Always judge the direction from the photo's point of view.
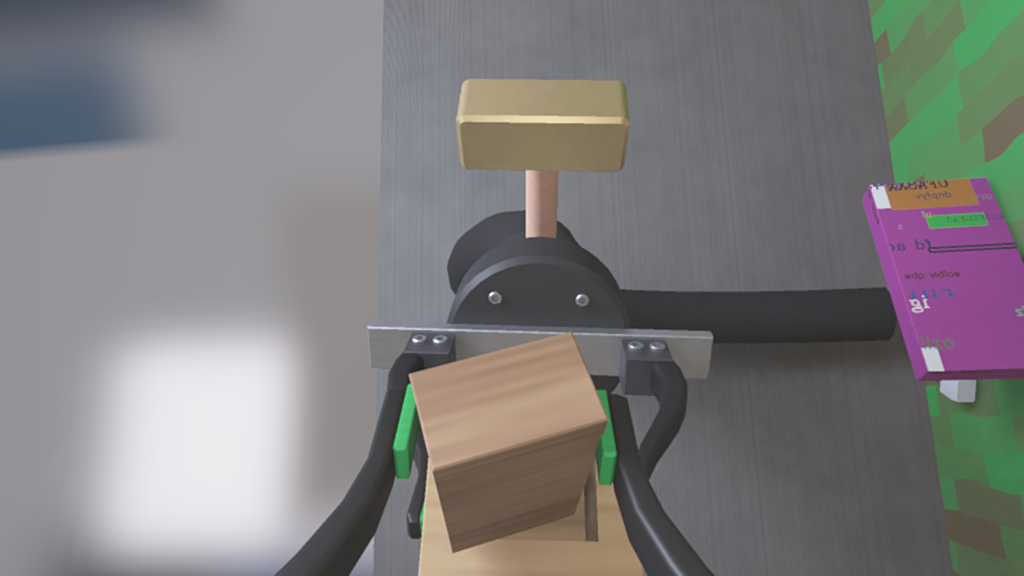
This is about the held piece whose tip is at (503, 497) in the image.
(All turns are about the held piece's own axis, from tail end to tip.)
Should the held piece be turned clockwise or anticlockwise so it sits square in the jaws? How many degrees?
19° clockwise
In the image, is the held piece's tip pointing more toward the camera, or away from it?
Away
